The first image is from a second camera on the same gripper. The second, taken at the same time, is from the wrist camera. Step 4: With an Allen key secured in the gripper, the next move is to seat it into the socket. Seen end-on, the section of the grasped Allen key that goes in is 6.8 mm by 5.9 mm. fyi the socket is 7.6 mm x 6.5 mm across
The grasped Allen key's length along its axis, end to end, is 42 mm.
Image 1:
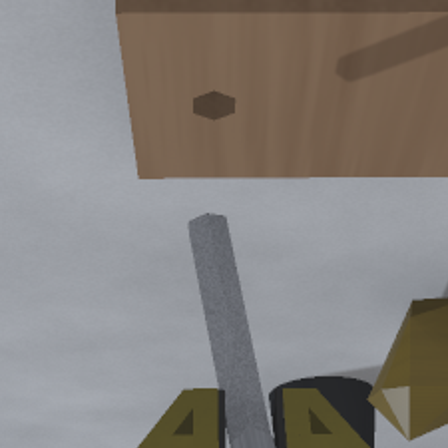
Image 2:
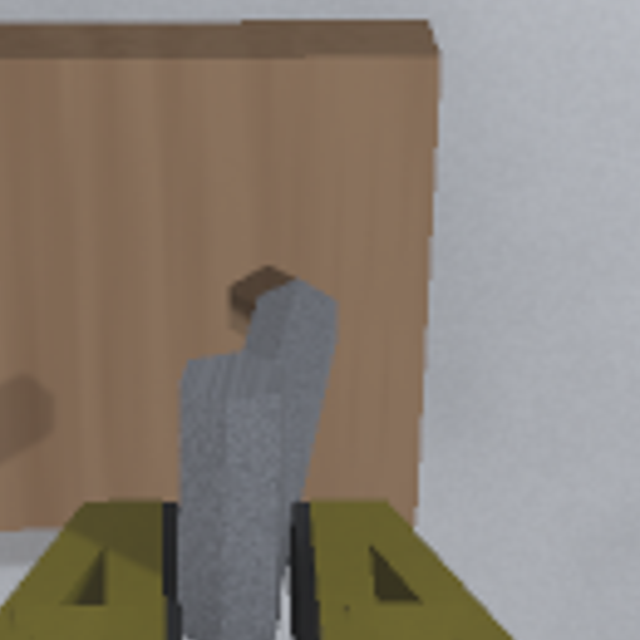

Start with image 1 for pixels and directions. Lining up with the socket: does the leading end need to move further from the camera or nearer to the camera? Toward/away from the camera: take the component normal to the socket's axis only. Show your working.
Image 1: leading end at (206, 222), socket at (214, 105)
Image 2: leading end at (298, 317), socket at (267, 307)
Let g be the gap along the axis, d the offset away from image 1's camera, and s the offset to the right in image 1
s ≈ -1.3 mm
In image 1 it looks 17.3 mm out along the axis: 0.82 g + 0.57 d = 17.3
In image 2 it looks 1.1 mm out along the axis: 0.41 g - 0.9 d - 0.11 s = 1.1
Solving: g = 16.6 mm, d = 6.5 mm
Answer: Nearer

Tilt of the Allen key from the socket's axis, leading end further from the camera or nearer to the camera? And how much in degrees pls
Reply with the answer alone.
0°

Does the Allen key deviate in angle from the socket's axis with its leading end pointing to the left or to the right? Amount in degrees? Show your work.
Leading end at (206, 222)
30 mm back along its center line: (242, 402)
If it were straight, that would be at (208, 405)
The difference has a component of 34.2 px to the right
At about 6.84 px/mm, that's 34.2 / 6.84 = 5.0 mm
Its tail end leans asin(5.0 / 30) = 10° that way, so its leading end points to the left
Answer: Left, 10°

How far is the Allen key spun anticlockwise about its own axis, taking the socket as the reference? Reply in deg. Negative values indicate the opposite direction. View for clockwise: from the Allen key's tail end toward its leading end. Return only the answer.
0

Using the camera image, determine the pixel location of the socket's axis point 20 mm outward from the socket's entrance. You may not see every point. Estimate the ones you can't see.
(215, 221)

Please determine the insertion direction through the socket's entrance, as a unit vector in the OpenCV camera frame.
[-0.02, -0.95, 0.31]

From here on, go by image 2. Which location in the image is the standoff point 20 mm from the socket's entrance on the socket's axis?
(281, 416)

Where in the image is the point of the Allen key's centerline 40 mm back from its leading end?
(226, 591)

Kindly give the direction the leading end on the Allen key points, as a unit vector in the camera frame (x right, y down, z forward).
[0.14, -0.50, 0.85]

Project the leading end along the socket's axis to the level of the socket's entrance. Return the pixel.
(285, 232)

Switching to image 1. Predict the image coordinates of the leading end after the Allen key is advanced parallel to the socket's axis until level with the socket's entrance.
(205, 130)
